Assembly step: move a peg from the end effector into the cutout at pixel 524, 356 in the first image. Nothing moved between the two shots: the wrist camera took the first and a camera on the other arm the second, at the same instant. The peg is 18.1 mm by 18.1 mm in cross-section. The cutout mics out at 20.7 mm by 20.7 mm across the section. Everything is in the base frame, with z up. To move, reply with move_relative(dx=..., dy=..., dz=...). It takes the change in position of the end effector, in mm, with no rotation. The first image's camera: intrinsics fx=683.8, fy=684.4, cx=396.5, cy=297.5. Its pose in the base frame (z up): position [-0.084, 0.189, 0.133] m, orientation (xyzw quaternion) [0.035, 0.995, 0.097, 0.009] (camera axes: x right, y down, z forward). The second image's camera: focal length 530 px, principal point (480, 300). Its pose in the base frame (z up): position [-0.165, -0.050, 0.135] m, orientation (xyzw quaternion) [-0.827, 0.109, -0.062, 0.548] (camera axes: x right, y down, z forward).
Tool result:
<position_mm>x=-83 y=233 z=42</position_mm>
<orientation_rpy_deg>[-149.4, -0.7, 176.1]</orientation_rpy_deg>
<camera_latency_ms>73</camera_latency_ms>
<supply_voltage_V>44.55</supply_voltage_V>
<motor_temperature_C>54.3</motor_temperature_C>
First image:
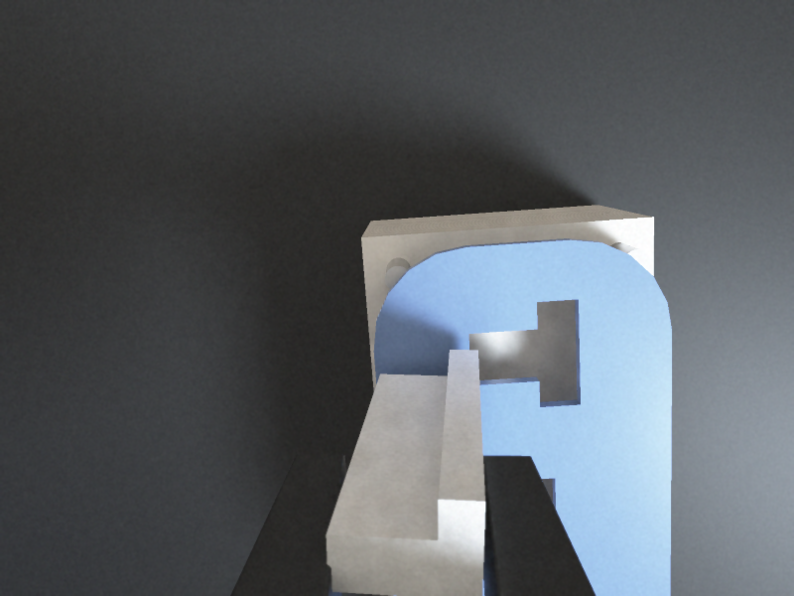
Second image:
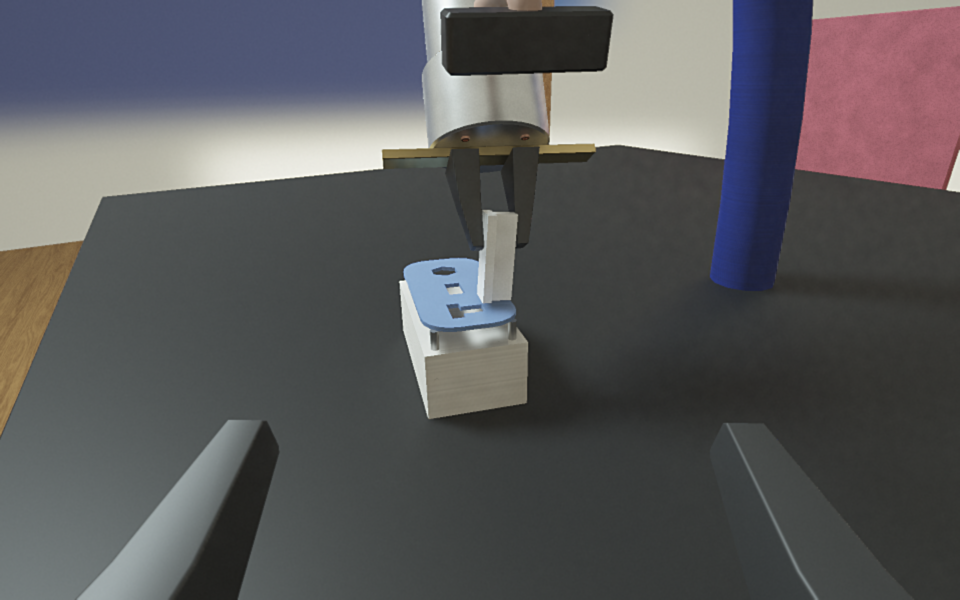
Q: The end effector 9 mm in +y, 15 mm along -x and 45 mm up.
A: move_relative(dx=-15, dy=9, dz=45)
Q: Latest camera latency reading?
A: 73 ms
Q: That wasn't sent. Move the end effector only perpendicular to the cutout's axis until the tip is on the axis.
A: move_relative(dx=-19, dy=-5, dz=0)
